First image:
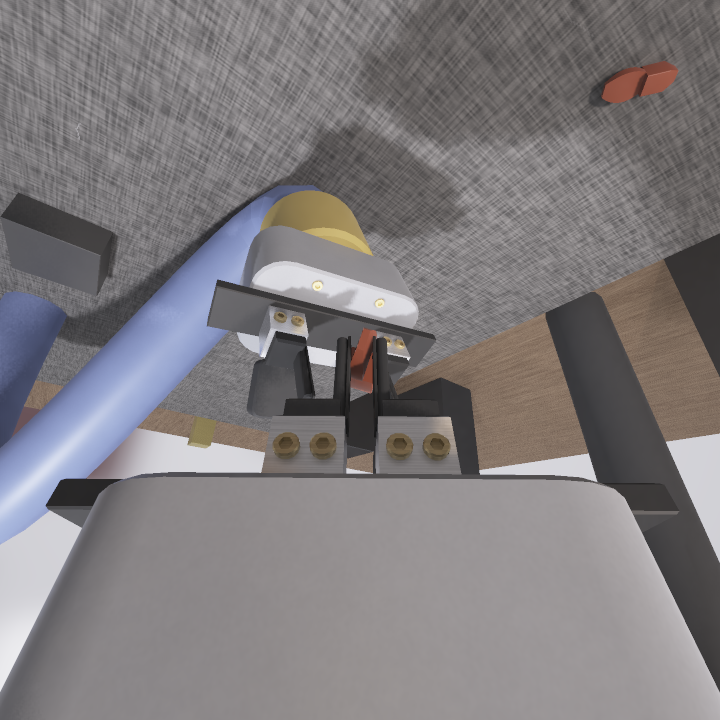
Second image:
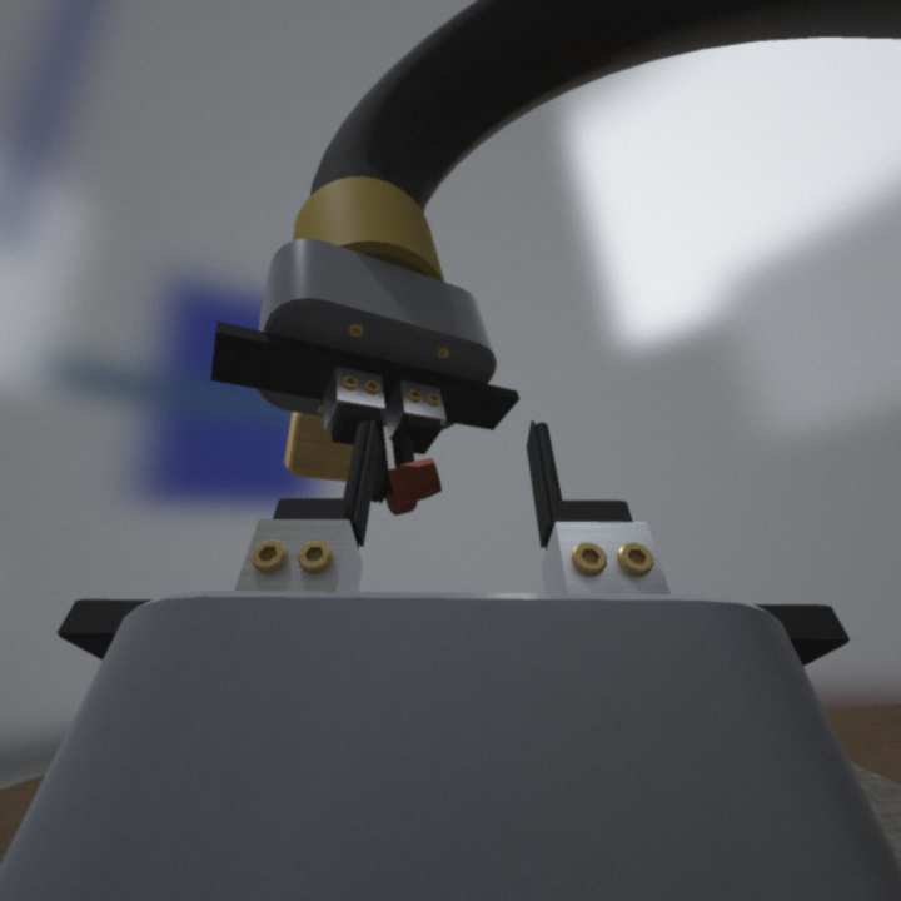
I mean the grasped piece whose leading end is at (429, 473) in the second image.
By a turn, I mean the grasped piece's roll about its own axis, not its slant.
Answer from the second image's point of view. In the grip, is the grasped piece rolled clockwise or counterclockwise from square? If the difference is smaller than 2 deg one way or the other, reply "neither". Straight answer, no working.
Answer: Counterclockwise
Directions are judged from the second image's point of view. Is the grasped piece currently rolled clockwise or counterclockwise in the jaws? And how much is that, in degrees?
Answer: Counterclockwise, 17 deg
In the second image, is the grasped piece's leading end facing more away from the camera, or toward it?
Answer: Toward
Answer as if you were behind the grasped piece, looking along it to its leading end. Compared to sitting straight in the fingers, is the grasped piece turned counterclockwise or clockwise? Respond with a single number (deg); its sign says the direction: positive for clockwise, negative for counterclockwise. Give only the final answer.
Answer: +17
